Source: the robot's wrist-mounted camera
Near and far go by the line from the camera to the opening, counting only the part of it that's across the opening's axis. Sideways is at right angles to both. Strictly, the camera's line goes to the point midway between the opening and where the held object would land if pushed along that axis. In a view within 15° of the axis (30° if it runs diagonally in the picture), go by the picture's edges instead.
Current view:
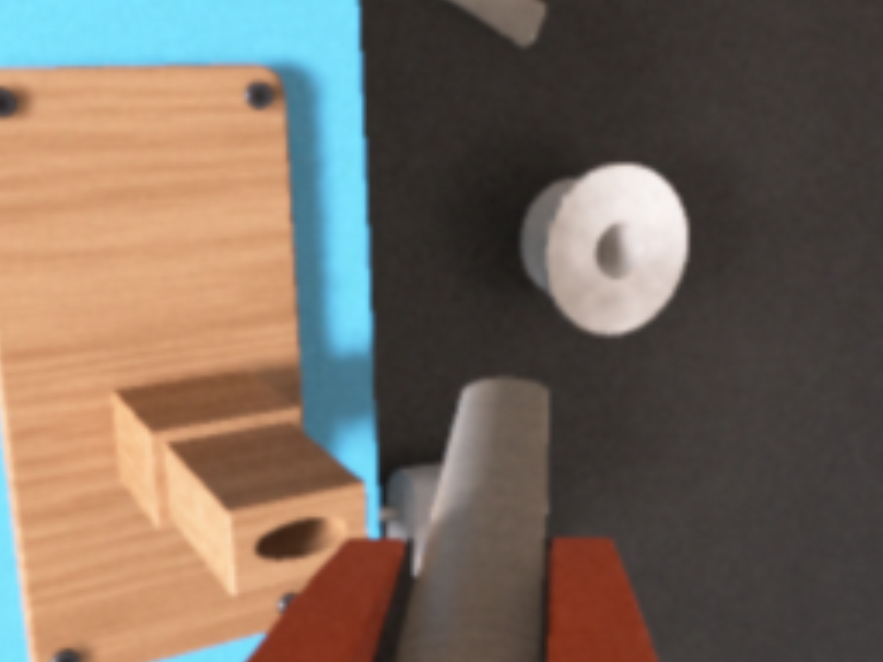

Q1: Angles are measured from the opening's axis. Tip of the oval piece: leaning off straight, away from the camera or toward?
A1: Away
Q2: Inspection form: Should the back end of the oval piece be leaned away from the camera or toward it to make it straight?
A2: The back end should be leaned 25° away from the camera.
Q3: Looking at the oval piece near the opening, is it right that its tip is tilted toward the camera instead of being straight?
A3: No
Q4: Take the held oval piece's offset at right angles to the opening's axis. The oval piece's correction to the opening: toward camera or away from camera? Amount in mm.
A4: Toward camera, 12.2 mm.
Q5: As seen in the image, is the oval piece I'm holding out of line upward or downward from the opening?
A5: upward
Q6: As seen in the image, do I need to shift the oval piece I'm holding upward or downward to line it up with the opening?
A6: downward
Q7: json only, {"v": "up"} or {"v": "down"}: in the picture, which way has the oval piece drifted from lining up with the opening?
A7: {"v": "up"}
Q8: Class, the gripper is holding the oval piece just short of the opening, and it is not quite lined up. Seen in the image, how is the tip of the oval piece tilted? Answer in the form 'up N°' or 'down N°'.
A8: up 21°
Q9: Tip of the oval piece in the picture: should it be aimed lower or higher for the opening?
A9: lower
